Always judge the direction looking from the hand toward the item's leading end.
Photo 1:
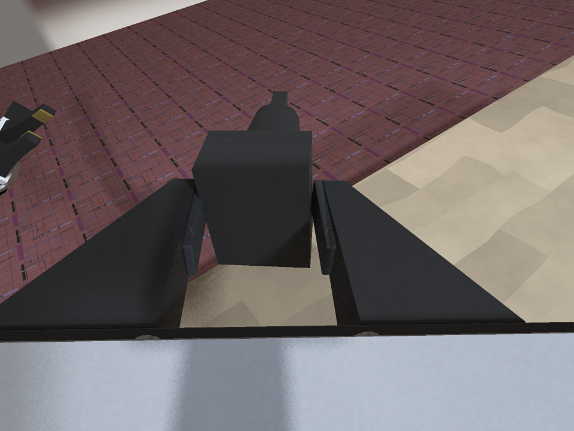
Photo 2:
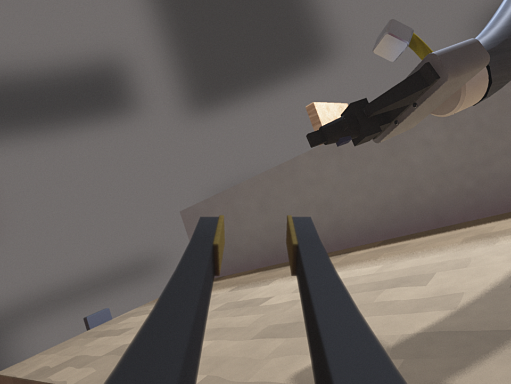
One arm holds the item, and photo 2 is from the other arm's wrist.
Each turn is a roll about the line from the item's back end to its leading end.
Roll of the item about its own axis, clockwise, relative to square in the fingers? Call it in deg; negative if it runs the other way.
-6
